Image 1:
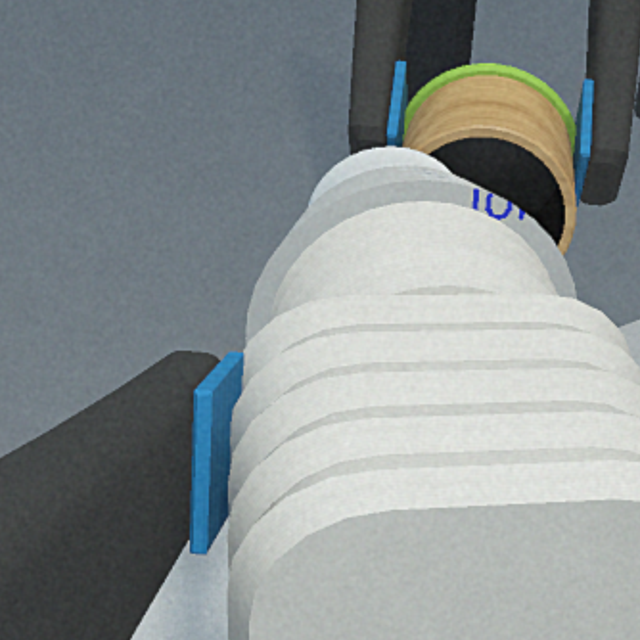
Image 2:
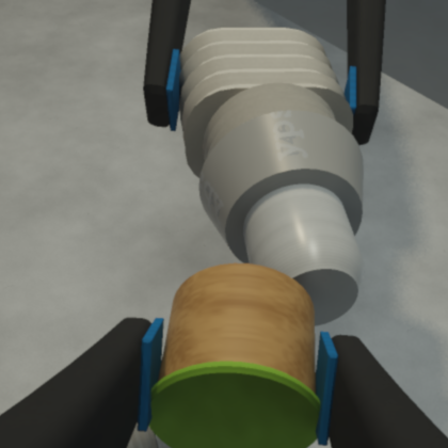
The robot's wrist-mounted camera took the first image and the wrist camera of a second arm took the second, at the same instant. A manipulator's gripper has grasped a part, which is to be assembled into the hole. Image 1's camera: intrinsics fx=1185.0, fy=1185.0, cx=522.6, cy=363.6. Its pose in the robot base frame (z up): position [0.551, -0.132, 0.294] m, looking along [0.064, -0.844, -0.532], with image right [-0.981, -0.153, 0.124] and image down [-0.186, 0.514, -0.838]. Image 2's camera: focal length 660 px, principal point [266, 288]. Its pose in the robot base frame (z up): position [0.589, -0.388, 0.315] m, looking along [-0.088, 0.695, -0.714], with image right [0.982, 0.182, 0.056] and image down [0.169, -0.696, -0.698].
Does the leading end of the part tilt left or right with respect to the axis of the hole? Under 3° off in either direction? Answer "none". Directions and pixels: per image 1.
left
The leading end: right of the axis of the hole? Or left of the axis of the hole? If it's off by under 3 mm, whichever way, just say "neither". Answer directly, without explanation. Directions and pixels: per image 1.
left
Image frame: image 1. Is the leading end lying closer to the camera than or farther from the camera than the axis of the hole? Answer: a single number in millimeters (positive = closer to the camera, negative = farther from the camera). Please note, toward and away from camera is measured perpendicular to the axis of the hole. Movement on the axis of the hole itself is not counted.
0
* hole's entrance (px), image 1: [482, 215]
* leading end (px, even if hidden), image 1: [384, 207]
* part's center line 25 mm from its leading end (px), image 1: [403, 284]
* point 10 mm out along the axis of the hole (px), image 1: [480, 243]
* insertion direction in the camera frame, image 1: [0.01, -0.52, 0.85]
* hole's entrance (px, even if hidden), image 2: [243, 312]
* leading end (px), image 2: [315, 299]
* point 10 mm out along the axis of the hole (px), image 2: [246, 277]
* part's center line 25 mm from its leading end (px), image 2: [292, 219]
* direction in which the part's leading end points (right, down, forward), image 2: [0.17, 0.73, -0.66]
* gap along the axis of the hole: 4 mm
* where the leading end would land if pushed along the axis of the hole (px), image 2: [316, 313]
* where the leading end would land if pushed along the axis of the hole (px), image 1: [387, 197]
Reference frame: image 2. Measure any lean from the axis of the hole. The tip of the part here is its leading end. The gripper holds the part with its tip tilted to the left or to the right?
The tip is tilted to the right.
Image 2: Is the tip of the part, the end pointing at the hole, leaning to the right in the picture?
Yes
